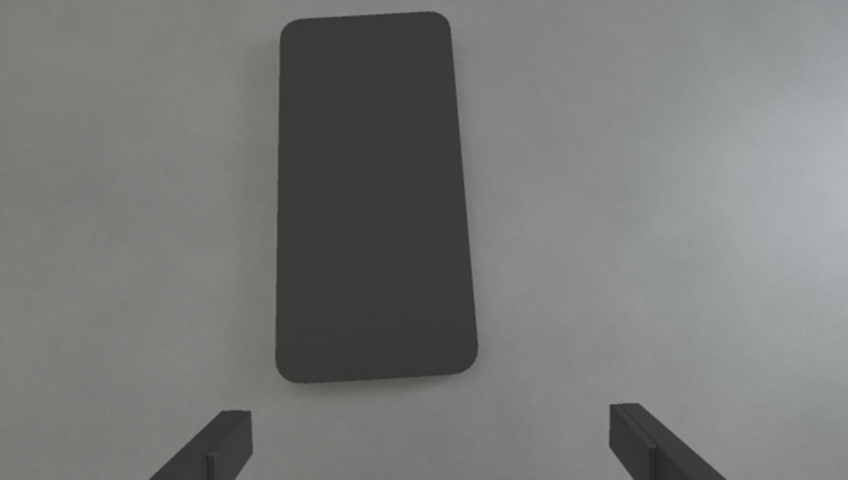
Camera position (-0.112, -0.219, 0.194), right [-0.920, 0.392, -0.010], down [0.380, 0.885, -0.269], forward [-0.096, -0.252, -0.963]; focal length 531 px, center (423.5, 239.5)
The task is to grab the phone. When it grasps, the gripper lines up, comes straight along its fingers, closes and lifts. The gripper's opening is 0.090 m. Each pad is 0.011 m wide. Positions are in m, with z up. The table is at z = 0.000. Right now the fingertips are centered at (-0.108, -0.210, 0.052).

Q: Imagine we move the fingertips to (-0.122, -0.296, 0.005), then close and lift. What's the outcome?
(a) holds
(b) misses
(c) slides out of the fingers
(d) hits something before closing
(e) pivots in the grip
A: a

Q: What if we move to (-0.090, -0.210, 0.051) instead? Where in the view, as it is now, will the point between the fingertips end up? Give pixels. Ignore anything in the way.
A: (364, 457)
